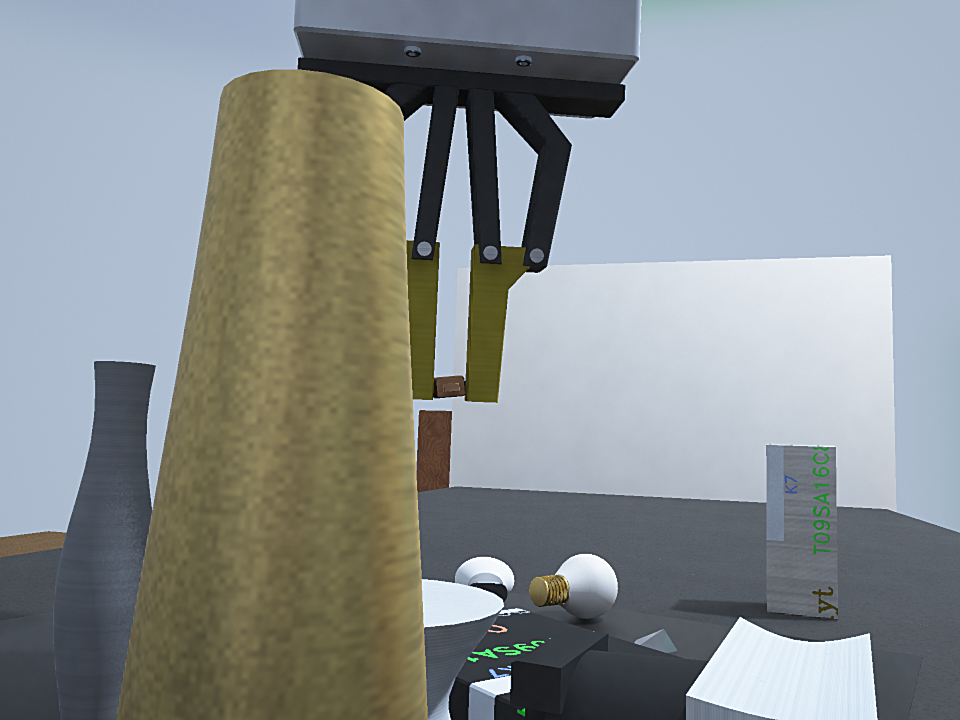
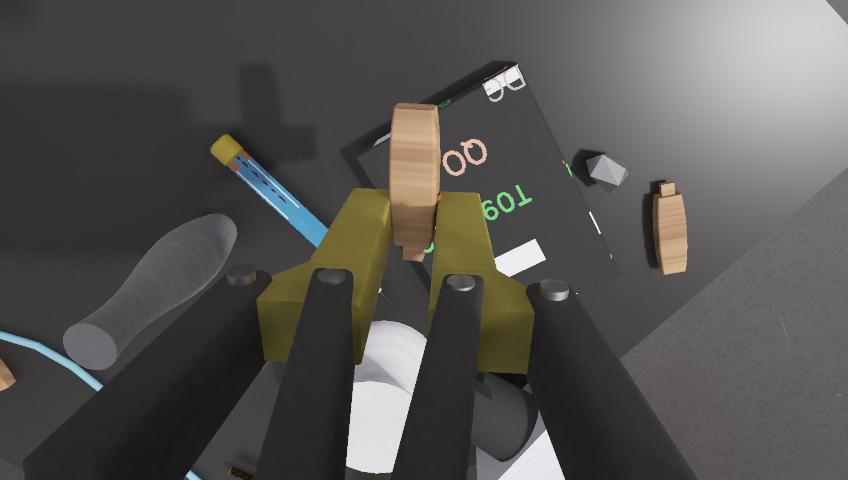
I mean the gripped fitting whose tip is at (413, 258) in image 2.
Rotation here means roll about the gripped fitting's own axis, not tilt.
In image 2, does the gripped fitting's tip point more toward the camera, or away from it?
away
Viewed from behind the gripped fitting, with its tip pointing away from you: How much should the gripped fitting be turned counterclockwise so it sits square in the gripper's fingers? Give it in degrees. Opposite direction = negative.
7
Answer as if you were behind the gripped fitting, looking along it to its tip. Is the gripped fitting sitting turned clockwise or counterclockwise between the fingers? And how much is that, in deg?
clockwise, 7 degrees
